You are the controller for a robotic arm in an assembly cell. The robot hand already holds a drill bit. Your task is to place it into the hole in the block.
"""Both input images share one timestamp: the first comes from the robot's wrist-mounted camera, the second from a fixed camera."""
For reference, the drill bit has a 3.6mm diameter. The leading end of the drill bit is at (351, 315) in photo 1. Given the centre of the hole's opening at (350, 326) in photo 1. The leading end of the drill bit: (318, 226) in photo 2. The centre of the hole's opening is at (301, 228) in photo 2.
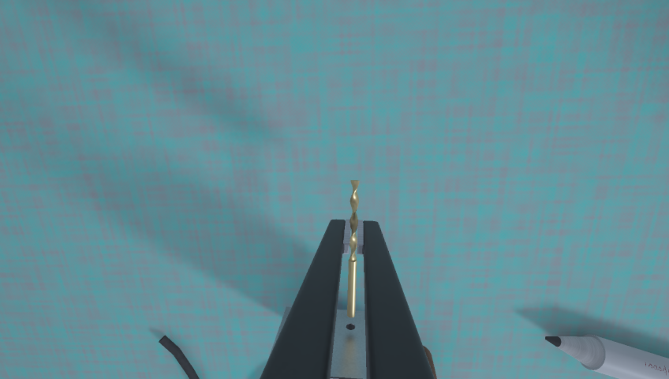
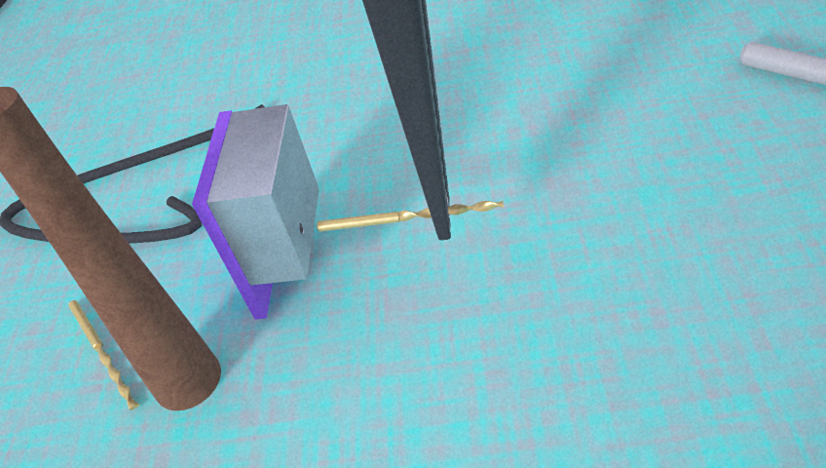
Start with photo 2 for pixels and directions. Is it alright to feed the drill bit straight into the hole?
Yes. It's lined up and straight, so guide it straight in.
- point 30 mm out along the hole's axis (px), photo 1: (352, 268)
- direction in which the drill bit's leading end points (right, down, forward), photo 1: [-0.01, 0.96, 0.29]
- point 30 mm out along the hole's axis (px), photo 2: (387, 218)
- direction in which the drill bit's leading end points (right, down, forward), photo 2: [-0.99, 0.12, 0.13]
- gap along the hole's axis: 6 mm
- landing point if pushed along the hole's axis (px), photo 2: (301, 228)
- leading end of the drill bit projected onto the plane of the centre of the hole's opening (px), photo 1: (350, 326)
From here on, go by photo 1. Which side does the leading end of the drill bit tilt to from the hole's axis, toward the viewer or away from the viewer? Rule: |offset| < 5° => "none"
none
